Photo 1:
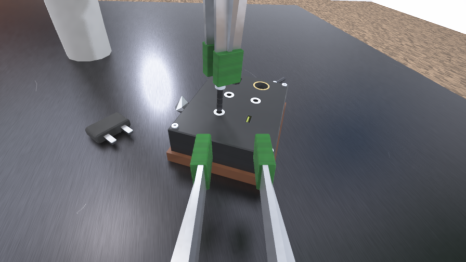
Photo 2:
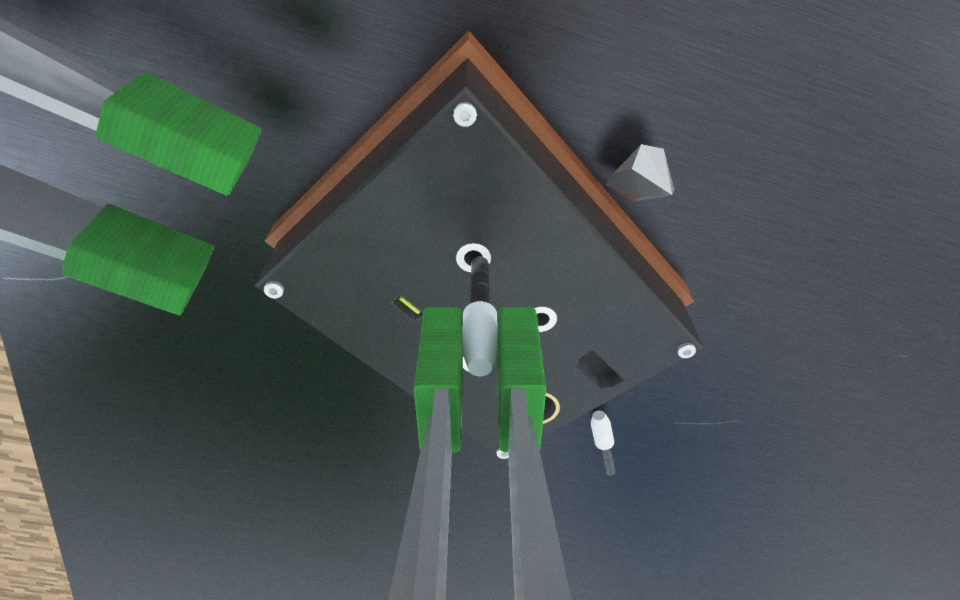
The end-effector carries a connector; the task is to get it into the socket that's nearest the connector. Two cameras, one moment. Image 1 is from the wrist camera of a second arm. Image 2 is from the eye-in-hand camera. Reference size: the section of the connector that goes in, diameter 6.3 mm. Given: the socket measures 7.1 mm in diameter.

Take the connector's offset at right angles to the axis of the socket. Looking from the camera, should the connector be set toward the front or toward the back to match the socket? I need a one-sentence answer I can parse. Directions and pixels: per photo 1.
It should be set toward the front.
